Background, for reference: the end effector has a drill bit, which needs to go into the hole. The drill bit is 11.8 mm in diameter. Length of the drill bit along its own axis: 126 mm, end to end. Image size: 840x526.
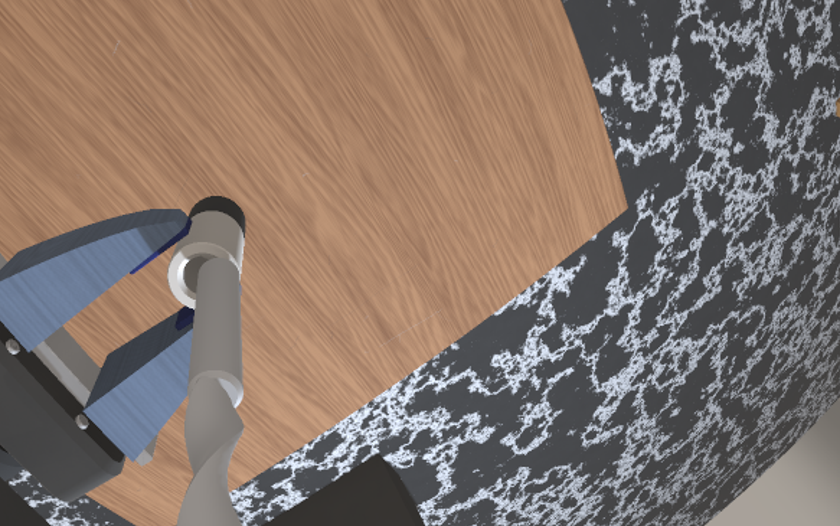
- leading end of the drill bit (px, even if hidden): [218, 274]
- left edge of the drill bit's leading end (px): [202, 271]
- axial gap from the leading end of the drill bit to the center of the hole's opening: 1.1 mm
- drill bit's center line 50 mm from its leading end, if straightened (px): [202, 360]
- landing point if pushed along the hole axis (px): [219, 273]

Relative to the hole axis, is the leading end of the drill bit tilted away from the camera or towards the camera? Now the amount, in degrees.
towards, 4.1 degrees

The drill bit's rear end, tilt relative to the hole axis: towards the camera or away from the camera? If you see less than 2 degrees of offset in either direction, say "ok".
away

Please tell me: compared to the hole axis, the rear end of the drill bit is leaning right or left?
right

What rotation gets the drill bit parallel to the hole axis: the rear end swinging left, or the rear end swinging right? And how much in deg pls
left, 4.1 degrees

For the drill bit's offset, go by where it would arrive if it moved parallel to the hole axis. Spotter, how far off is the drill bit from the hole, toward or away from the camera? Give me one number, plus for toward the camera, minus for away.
+2.4 mm

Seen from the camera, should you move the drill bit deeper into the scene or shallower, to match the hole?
Deeper

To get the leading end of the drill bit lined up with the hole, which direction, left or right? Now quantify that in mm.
left, 4.2 mm

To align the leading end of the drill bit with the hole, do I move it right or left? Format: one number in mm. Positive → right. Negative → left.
-4.2
